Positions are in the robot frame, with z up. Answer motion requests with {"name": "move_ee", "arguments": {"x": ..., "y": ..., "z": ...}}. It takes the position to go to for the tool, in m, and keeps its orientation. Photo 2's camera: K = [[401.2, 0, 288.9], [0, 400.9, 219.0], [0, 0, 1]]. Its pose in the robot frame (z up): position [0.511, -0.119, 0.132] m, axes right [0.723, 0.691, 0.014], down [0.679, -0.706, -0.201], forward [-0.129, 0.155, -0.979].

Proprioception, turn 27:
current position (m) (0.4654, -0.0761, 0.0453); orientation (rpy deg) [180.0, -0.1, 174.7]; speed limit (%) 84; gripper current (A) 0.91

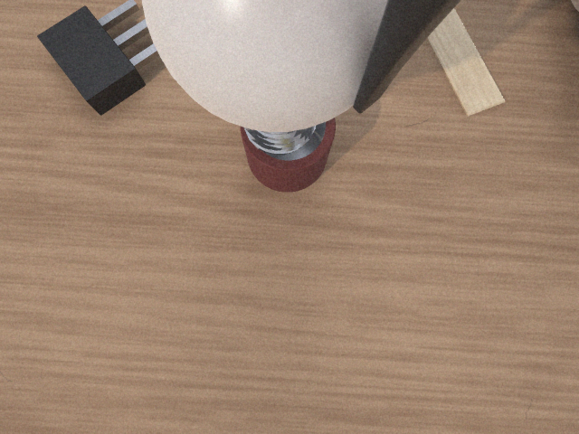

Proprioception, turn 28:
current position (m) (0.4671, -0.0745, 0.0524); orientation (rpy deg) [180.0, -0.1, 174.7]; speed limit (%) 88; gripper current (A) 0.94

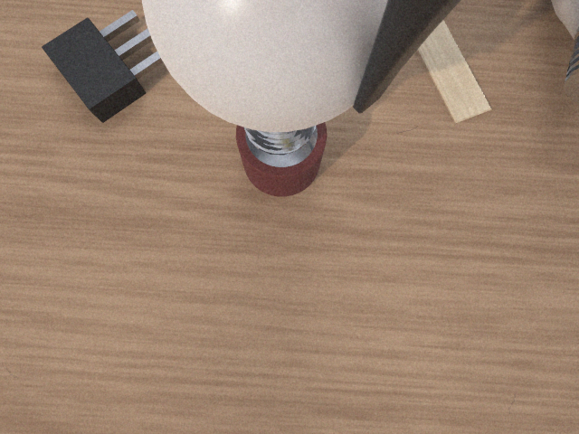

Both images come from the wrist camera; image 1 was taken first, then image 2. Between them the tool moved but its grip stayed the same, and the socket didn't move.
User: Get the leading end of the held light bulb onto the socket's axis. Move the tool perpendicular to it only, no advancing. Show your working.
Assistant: Now at (0.4671, -0.0745, 0.0524)
Move by (0.0011, -0.0001, 0.0000)
x: 0.4671 + 0.0011 = 0.4682
y: -0.0745 - 0.0001 = -0.0746
z: 0.0524 + 0.0000 = 0.0524
Final answer: {"name": "move_ee", "arguments": {"x": 0.4682, "y": -0.0746, "z": 0.0524}}

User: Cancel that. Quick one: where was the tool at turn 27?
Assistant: (0.4654, -0.0761, 0.0453)

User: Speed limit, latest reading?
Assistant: 88%
